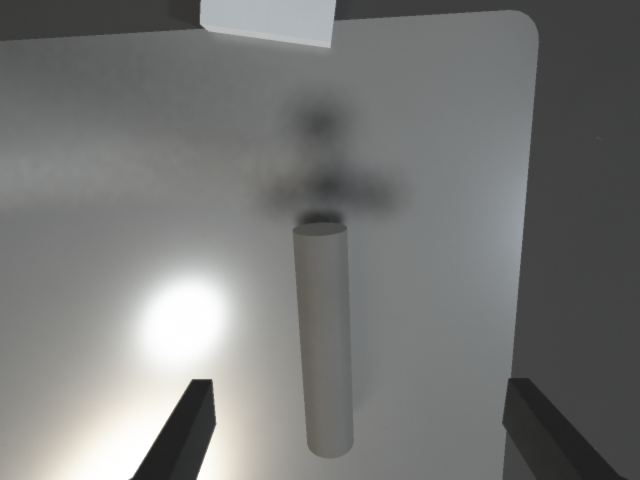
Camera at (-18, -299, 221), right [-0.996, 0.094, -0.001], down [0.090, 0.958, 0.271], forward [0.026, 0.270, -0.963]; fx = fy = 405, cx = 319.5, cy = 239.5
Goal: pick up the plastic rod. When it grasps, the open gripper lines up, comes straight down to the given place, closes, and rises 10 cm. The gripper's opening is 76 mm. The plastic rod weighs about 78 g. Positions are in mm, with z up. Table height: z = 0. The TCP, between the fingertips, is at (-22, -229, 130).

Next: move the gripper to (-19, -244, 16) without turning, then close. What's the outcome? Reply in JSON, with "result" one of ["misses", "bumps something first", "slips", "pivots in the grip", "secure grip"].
{"result": "secure grip"}
